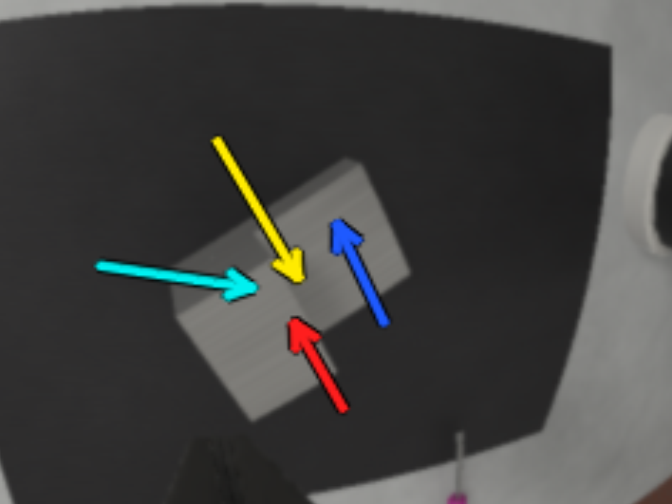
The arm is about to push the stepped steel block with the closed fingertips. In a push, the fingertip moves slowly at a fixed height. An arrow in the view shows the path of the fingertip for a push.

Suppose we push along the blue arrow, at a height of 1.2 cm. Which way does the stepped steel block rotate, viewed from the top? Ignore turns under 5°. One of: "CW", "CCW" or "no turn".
CCW

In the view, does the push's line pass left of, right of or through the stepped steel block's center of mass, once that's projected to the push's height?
Right of it

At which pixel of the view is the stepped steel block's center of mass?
[277, 295]

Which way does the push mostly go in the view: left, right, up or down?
up

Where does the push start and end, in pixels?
From [384, 322] to [337, 224]
